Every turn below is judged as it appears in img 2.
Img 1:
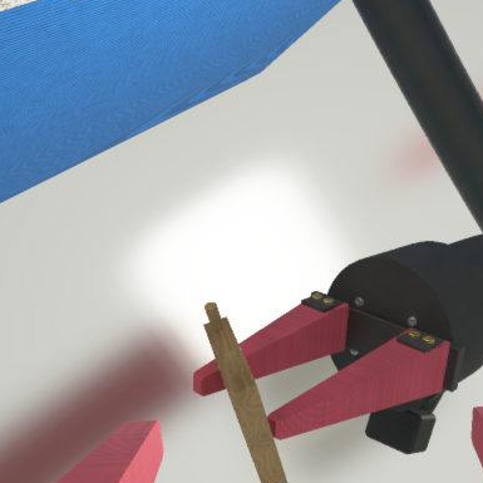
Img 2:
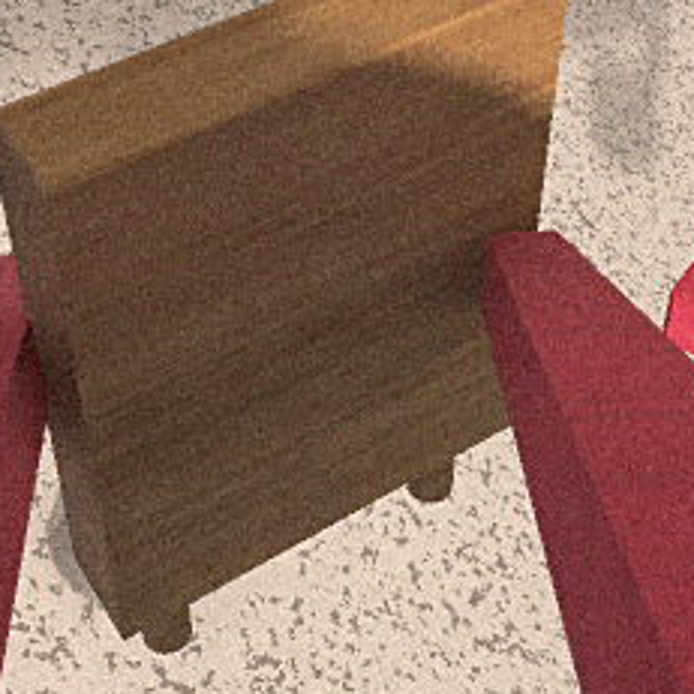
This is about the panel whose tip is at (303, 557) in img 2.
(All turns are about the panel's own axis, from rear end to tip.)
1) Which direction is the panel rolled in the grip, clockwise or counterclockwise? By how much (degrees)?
Counterclockwise, 30°

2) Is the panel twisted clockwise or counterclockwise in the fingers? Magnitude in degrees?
Counterclockwise, 30°
